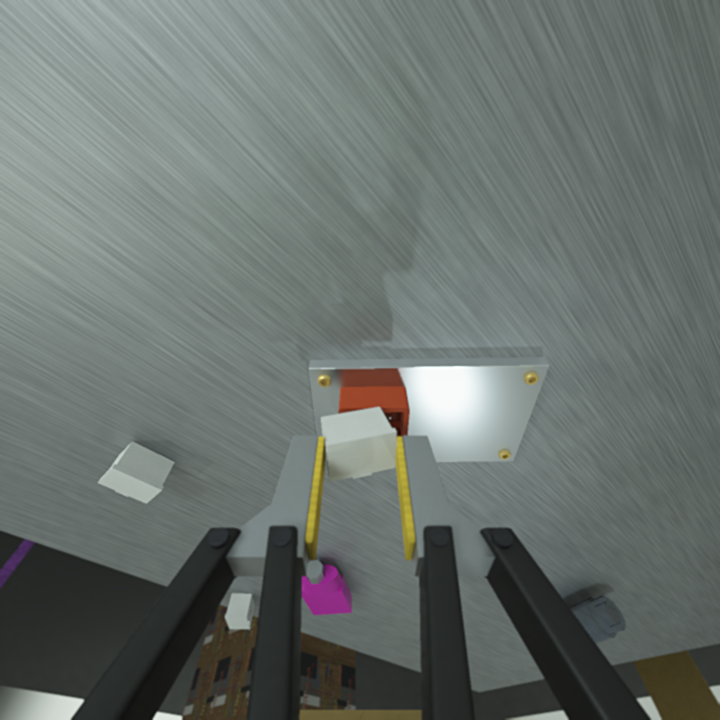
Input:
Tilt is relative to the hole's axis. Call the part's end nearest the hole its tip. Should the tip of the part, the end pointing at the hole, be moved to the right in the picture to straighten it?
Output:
Yes
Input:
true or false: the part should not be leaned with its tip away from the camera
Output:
true
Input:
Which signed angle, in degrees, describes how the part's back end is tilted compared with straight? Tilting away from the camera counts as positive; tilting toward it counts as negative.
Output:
-9.3°
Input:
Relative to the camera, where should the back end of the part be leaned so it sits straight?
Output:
Away from the camera
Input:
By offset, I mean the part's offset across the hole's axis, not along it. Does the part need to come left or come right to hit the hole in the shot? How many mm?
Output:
Right, 8 mm
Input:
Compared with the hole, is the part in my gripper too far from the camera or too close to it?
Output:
It's too close to the camera.
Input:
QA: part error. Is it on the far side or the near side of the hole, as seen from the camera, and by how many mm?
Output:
Near side, 4 mm
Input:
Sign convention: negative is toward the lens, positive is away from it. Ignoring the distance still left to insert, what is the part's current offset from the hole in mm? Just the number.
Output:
-4
